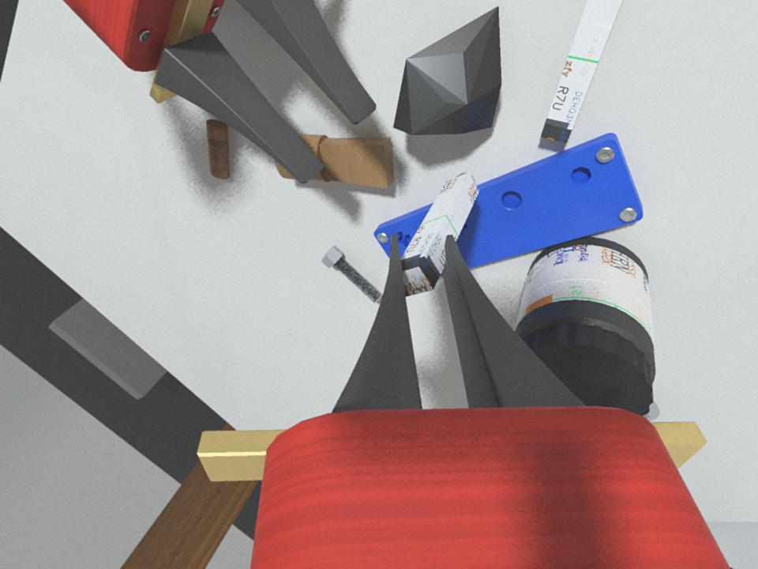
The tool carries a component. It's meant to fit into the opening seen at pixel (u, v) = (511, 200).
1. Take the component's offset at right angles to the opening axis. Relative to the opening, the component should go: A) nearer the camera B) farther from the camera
B
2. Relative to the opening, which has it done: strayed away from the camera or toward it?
toward
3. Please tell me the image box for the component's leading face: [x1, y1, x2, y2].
[456, 172, 474, 189]
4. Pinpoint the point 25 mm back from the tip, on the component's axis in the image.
(451, 208)
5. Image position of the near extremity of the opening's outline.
(515, 192)
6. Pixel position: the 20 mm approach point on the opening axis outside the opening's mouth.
(504, 221)
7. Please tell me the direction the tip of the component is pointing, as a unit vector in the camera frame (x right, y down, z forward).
[0.37, -0.61, 0.70]
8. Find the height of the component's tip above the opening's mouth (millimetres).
21 mm
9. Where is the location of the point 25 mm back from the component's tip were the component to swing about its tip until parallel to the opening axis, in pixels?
(451, 208)
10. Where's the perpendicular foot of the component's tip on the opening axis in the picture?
(503, 222)
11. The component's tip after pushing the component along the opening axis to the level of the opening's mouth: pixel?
(475, 161)
